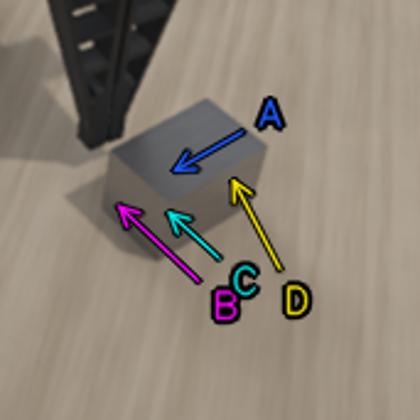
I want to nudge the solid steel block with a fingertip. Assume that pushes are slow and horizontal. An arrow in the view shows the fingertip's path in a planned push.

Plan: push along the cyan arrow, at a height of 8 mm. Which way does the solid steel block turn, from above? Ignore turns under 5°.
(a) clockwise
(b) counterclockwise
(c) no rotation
a
